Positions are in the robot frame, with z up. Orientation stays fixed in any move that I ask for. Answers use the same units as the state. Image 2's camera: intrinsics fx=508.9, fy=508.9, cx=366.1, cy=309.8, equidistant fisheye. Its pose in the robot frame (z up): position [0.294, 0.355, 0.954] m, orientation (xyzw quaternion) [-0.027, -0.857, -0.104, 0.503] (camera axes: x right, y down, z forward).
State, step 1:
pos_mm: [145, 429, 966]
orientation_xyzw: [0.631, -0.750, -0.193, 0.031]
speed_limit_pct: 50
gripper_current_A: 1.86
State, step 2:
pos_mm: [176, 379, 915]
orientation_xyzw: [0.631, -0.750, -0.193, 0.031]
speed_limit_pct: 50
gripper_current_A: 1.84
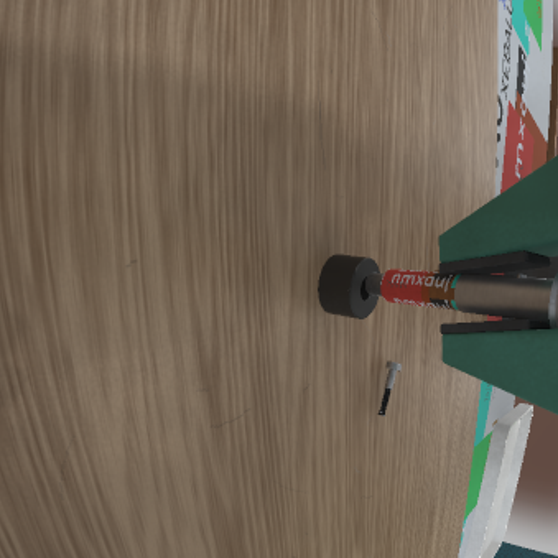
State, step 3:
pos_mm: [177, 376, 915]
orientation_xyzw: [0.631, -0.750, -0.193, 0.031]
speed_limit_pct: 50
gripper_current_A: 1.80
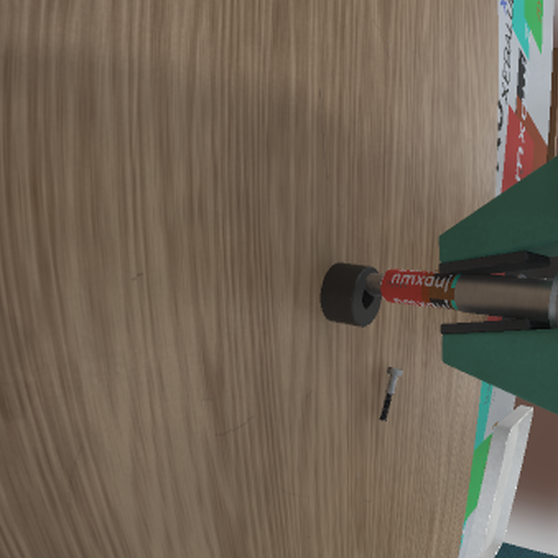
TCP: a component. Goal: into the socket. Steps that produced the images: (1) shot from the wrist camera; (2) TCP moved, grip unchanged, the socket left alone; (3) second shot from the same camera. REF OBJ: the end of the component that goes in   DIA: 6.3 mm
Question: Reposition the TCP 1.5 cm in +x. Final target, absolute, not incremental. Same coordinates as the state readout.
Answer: [192, 376, 915]
